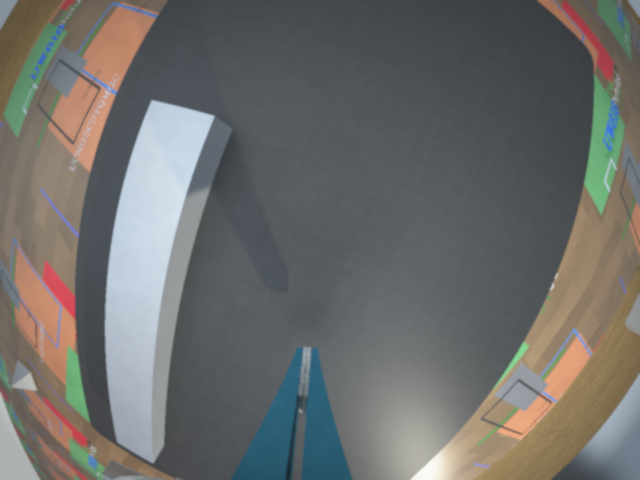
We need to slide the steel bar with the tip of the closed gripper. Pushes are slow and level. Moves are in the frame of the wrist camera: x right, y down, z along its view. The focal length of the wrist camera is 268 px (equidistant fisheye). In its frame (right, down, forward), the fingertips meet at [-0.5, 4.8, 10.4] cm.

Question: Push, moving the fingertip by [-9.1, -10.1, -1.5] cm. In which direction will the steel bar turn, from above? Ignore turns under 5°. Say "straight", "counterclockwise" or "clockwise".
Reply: counterclockwise
